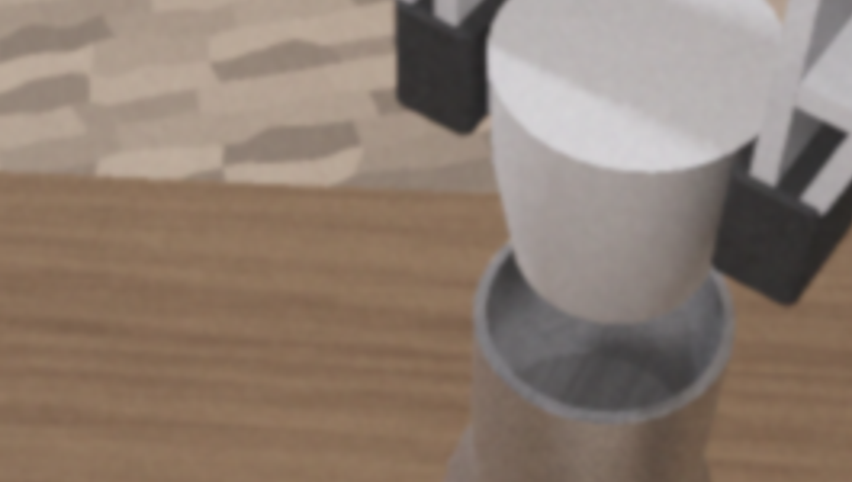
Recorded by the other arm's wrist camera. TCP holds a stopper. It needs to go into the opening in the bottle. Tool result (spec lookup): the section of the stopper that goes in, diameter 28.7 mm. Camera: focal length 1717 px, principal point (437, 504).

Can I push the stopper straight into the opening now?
Yes. It's lined up and straight, so push it straight in.
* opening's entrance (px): (604, 311)
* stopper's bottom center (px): (613, 242)
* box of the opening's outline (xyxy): [486, 218, 724, 411]
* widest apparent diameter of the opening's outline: 239 px
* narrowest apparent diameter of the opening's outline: 193 px
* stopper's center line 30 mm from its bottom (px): (638, 57)
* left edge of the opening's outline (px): (486, 296)
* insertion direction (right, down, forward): [0.00, 0.49, 0.87]
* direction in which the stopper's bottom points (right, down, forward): [0.01, 0.49, 0.87]
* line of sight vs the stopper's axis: 38°
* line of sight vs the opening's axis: 36°
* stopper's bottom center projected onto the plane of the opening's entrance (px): (603, 312)
